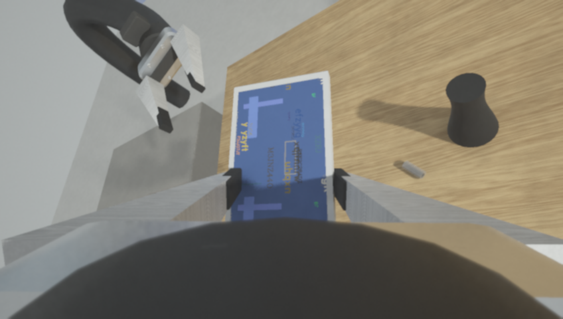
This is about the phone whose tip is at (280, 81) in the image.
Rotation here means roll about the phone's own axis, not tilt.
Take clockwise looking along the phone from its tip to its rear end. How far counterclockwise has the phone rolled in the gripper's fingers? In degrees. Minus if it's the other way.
-18

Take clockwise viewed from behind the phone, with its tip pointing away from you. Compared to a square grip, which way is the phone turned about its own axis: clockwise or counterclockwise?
Counterclockwise

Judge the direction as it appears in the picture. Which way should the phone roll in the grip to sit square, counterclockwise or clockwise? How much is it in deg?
Clockwise, 18°
